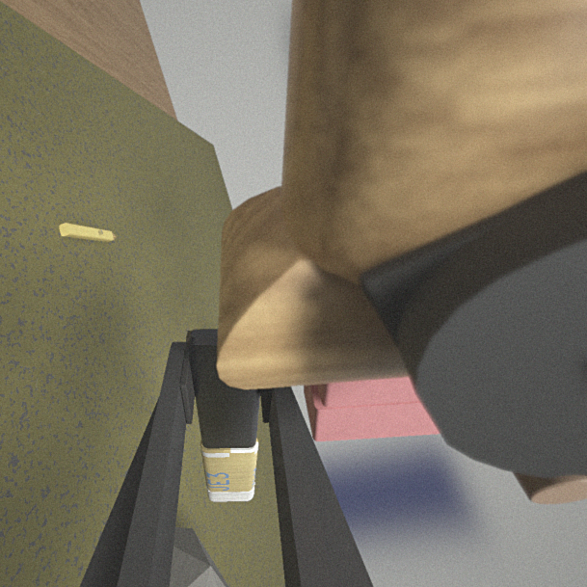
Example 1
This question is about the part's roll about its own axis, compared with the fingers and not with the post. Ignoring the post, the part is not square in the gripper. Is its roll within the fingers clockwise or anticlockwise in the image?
Anticlockwise

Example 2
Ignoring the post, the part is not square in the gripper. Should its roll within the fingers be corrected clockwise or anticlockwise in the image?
Clockwise

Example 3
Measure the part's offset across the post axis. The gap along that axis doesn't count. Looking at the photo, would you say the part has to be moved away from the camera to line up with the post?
Yes

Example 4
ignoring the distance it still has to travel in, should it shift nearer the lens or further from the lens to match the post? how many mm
further from the lens, 11 mm

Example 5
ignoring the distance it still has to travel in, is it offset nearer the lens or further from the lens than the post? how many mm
nearer the lens, 11 mm

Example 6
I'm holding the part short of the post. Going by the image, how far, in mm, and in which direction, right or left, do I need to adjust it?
30 mm, left

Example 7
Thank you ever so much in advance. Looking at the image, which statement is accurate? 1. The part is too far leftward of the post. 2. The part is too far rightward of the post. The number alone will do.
2

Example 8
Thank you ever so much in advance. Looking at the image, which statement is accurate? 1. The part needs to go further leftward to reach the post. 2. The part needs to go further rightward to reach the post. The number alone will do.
1

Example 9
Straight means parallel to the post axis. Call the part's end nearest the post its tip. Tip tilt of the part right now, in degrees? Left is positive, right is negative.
-7°
